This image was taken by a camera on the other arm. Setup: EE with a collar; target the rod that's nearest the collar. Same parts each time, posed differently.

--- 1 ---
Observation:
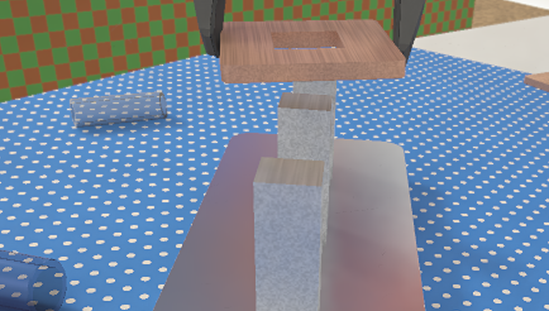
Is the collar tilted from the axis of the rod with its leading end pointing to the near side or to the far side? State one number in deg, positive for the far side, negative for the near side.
1
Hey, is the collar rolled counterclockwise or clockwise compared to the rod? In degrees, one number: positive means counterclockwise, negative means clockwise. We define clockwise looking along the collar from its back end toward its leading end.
9
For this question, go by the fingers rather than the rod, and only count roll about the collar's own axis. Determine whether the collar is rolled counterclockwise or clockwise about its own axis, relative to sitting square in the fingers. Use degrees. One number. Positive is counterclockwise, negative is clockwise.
9
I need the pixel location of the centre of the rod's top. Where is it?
(306, 101)
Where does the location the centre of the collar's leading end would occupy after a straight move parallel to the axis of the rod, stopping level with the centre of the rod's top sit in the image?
(306, 97)
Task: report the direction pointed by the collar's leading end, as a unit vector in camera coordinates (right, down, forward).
[-0.02, 0.83, 0.56]
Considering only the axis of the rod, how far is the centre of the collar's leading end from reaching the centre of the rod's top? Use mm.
12.7 mm

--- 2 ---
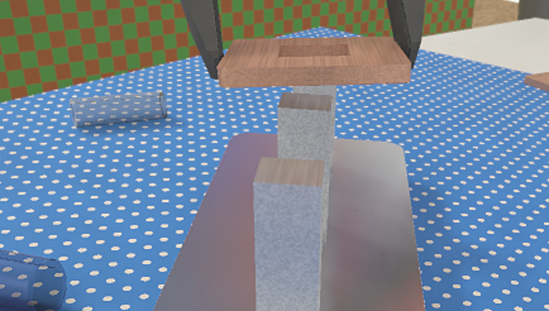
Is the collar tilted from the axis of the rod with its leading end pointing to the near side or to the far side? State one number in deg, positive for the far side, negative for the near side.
-5
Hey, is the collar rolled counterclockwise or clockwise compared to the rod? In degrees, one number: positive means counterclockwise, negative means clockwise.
4
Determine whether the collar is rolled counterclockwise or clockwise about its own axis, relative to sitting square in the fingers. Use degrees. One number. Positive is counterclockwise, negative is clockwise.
-8
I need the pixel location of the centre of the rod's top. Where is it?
(306, 101)
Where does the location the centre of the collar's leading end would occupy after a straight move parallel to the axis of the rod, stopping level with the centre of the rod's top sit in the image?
(314, 106)
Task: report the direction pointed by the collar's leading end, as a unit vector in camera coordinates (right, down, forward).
[0.01, 0.88, 0.48]
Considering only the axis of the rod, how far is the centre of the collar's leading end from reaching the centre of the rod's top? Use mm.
11.6 mm

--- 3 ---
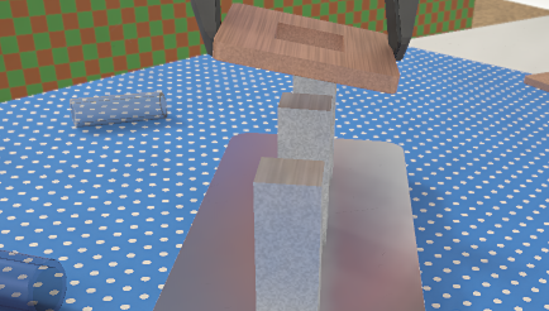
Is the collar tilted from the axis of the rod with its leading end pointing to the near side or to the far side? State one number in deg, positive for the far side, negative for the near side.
1
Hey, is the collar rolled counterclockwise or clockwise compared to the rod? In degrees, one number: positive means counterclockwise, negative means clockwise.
3
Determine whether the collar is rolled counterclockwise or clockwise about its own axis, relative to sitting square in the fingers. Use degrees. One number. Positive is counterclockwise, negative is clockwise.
-7
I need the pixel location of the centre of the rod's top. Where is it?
(306, 101)
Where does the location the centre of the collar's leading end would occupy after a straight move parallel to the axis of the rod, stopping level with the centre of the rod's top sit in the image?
(307, 98)
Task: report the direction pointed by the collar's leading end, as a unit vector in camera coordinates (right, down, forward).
[-0.21, 0.82, 0.53]
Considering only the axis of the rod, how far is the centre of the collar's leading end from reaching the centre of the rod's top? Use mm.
13.8 mm

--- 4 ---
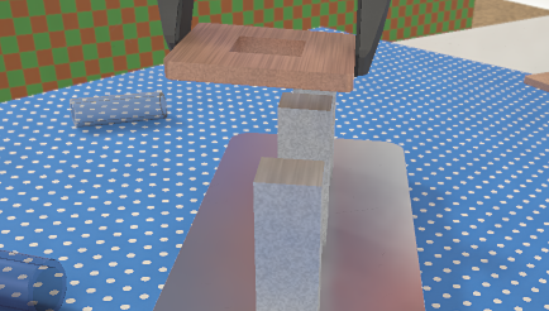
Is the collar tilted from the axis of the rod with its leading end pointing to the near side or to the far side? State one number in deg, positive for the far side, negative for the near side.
0
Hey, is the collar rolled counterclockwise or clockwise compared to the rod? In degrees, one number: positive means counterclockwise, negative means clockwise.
0
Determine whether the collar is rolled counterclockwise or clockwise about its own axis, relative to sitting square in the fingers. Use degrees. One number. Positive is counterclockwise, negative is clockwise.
0
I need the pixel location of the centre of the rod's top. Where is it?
(306, 101)
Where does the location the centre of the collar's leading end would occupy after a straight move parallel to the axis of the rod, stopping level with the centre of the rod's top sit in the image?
(269, 98)
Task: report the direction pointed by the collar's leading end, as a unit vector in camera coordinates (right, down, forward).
[-0.08, 0.84, 0.53]
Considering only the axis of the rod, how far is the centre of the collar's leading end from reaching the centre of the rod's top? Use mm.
10.8 mm
